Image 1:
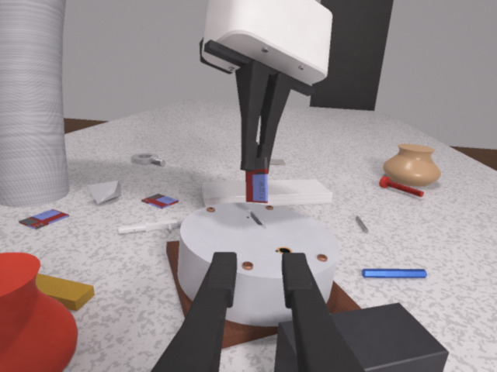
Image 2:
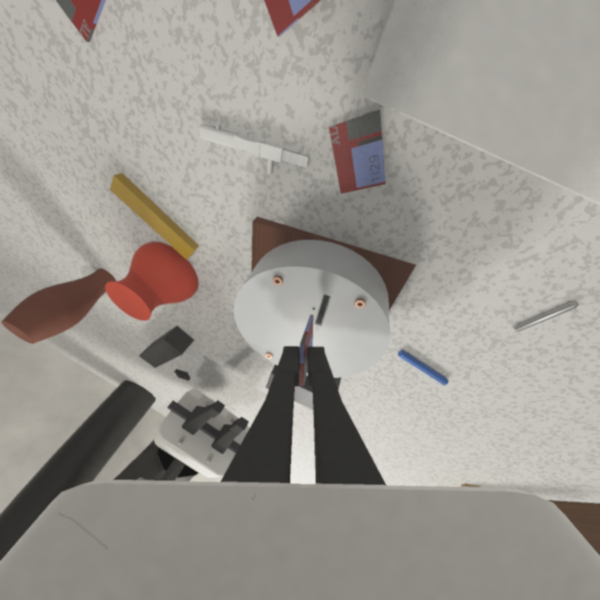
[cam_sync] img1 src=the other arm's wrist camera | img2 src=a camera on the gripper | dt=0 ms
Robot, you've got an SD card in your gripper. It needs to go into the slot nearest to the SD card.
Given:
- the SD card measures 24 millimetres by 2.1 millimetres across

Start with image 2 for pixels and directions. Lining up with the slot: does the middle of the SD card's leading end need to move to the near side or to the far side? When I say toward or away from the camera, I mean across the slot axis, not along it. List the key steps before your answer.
Image 2: leading end at (311, 332), slot at (322, 311)
Image 1: leading end at (256, 202), slot at (254, 217)
Let g be the gap along the axis, d the offset away from image 2's camera, and s the offset to the right in image 2
s ≈ -3.1 mm
In image 2 it looks 14.1 mm out along the axis: 0.7 g + 0.72 d + 0.01 s = 14.1
In image 1 it looks 10.6 mm out along the axis: 0.92 g - 0.35 d + 0.18 s = 10.6
Solving: g = 14.3 mm, d = 5.7 mm
So: Near side
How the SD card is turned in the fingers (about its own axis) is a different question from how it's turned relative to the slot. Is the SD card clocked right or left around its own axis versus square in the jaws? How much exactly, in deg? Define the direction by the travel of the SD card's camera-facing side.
0 degrees
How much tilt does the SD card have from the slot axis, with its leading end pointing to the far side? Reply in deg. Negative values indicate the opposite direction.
19
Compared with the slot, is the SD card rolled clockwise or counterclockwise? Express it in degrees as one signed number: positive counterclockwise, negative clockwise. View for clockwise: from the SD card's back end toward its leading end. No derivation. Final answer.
13
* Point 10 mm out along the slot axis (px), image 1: (256, 205)
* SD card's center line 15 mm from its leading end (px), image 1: (256, 181)
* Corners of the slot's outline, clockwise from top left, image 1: (246, 210), (250, 210), (263, 224), (258, 224)
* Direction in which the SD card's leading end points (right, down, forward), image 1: [0.02, 1.00, 0.02]
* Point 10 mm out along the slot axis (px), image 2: (319, 322)
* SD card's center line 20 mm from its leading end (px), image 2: (305, 351)
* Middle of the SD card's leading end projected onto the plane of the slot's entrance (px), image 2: (316, 316)
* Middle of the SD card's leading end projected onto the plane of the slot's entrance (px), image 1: (254, 220)
